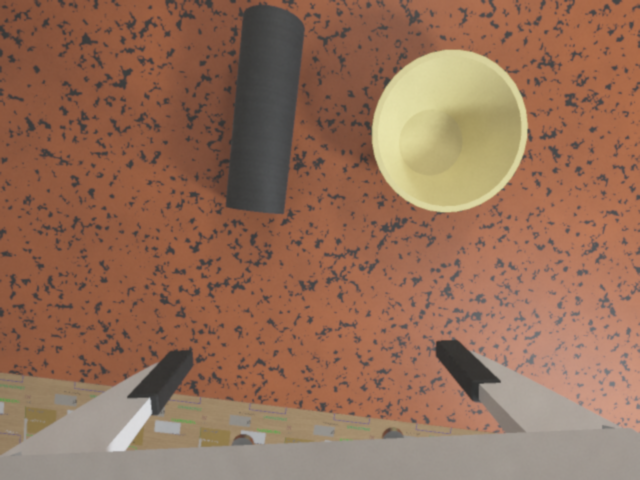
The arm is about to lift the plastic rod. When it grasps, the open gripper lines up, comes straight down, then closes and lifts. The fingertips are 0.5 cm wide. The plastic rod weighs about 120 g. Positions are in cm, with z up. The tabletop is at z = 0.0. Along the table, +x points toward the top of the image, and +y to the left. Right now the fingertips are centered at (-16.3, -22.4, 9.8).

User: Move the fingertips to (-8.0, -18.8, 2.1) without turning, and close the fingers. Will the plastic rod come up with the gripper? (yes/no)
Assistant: yes
